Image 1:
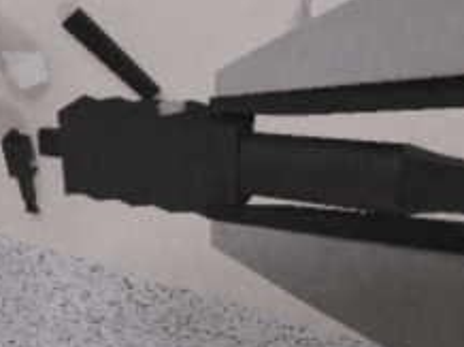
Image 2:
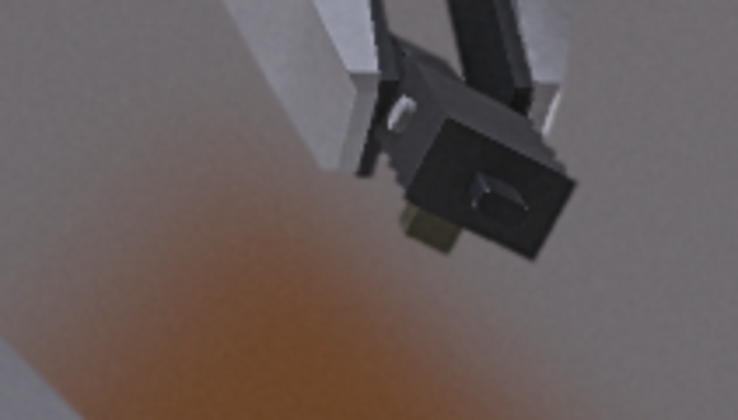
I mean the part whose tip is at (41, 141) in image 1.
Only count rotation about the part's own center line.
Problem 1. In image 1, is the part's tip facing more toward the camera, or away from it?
away
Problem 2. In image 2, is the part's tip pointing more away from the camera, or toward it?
toward
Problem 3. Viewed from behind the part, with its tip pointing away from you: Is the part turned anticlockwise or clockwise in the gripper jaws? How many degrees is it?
anticlockwise, 22°
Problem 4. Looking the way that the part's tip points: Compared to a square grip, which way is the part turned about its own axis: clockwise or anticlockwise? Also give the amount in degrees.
anticlockwise, 22°
